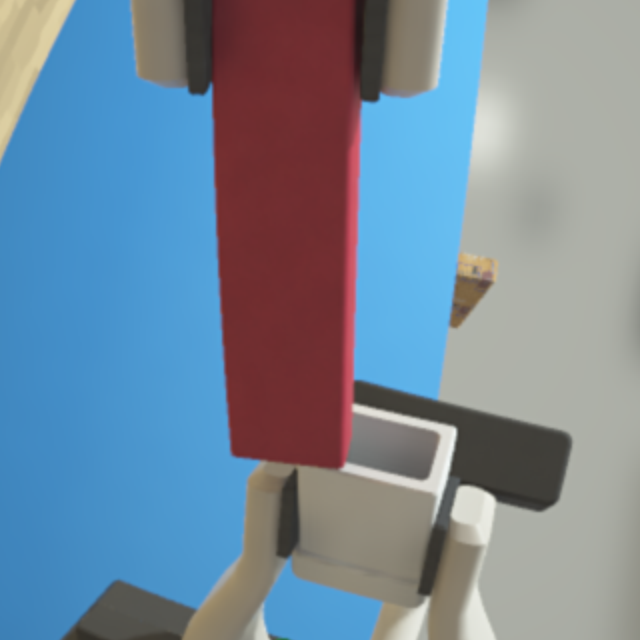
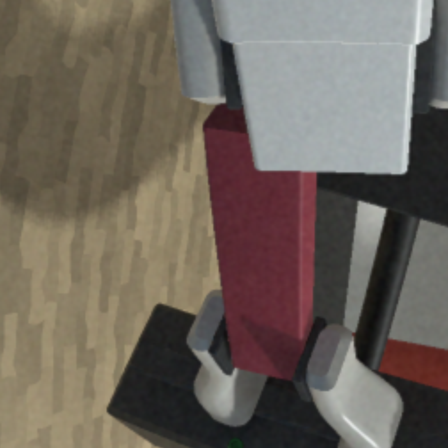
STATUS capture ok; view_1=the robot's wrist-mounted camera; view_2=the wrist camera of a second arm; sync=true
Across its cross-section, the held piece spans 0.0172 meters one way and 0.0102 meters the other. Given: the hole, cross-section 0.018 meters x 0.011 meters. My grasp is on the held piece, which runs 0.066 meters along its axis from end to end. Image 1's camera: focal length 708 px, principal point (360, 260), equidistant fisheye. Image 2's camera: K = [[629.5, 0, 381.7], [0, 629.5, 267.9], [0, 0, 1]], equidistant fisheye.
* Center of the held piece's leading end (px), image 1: (292, 443)
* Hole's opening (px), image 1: (379, 443)
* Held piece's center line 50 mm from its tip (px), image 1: (288, 110)
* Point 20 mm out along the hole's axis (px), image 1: (388, 344)
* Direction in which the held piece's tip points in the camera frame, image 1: [-0.03, 0.93, 0.37]
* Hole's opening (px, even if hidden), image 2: (333, 136)
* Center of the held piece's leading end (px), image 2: (261, 117)
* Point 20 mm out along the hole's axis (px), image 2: (338, 218)
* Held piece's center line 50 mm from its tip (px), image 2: (269, 315)
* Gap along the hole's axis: 1.4 mm
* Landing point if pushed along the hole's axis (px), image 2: (260, 111)
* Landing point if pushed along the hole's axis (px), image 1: (292, 449)
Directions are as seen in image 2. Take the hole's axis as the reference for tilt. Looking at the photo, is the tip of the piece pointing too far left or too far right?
It's pointing too far right.
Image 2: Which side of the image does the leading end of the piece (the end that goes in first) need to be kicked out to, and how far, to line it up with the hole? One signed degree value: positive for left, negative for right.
6°
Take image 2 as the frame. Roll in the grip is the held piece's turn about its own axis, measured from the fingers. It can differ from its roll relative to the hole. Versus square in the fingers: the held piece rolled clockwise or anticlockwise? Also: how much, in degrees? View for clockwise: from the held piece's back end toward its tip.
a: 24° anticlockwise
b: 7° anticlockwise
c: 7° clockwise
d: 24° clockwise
c
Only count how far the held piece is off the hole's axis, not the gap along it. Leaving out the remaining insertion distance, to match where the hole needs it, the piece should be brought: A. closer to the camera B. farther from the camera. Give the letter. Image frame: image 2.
A
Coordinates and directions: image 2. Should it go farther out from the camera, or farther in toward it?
Farther in toward the camera, 7.9 mm.
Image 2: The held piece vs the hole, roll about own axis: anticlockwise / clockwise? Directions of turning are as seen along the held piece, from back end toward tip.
Anticlockwise
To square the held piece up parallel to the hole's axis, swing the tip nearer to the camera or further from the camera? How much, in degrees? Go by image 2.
Nearer, 9°
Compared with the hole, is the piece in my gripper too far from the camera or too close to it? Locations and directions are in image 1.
It's too close to the camera.
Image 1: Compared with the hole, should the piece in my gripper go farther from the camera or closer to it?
It should go farther from the camera.
